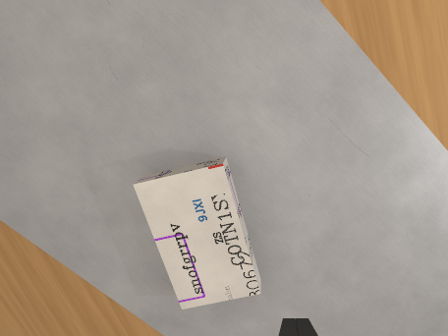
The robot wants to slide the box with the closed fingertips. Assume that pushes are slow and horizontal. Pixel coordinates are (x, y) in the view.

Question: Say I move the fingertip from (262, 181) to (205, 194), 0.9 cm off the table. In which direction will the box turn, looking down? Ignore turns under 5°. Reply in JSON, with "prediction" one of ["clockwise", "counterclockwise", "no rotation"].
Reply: {"prediction": "counterclockwise"}
